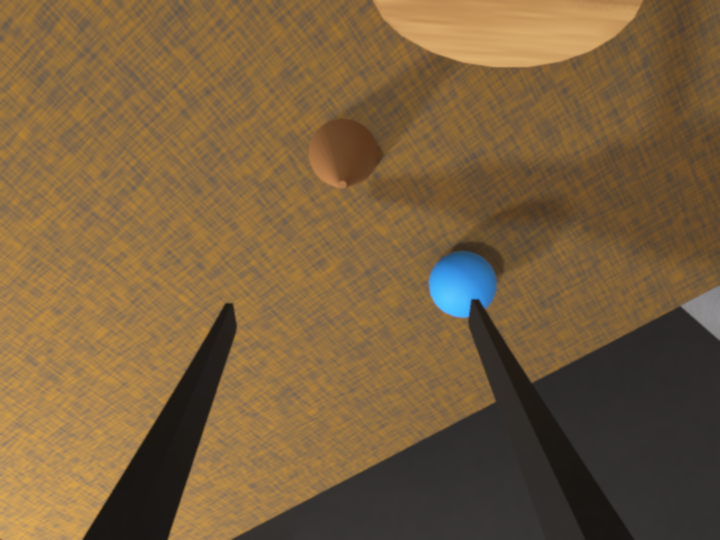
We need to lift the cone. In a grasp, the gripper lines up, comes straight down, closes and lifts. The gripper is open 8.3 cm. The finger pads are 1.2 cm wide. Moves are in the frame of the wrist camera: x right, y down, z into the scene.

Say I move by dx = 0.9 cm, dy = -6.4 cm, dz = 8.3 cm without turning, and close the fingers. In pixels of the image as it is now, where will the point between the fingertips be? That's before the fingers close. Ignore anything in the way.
(371, 178)

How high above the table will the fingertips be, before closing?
3.6 cm

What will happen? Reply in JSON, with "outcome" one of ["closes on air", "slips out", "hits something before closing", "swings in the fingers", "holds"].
{"outcome": "holds"}
